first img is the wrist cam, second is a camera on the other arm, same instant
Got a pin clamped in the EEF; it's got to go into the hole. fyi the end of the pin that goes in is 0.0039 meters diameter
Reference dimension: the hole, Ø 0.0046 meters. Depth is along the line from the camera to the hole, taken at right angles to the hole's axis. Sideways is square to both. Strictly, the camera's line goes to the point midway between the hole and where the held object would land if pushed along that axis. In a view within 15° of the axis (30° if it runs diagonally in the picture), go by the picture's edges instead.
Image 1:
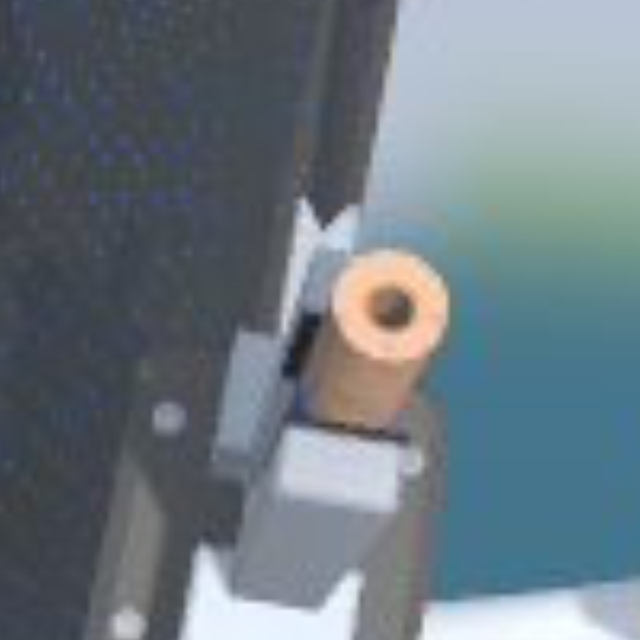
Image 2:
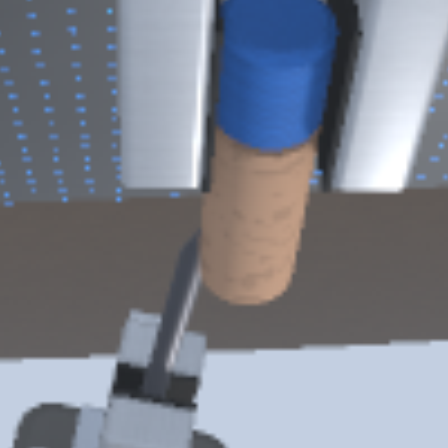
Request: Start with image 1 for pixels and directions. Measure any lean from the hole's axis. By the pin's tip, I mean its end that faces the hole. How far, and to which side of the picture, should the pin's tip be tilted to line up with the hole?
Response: 5° to the left
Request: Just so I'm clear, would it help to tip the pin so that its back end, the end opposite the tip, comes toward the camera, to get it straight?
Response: Yes
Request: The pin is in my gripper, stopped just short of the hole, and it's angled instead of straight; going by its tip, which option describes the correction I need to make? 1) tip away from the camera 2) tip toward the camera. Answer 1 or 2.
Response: 1
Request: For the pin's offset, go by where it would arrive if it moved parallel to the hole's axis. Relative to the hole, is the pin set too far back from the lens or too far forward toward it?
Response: Too far back from the lens, 3 mm.
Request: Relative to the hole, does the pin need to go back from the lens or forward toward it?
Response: Forward toward the lens, 3 mm.
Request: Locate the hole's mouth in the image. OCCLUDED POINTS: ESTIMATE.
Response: [391, 305]
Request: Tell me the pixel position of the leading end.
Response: [323, 228]
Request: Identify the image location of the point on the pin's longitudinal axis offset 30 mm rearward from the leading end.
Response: [351, 45]
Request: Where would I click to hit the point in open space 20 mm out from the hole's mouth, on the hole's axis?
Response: [429, 225]
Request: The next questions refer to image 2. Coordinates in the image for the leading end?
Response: [201, 231]
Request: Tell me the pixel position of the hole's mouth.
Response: [245, 264]
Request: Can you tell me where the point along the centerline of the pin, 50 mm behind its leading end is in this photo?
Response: [152, 392]
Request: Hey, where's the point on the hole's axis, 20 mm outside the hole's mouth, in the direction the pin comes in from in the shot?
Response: [234, 348]
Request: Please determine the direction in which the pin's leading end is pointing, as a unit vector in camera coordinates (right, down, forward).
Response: [0.11, -0.52, -0.85]
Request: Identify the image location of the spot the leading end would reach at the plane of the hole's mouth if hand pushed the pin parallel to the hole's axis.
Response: [203, 210]
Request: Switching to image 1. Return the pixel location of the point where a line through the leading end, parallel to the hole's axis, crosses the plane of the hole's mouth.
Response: [317, 245]
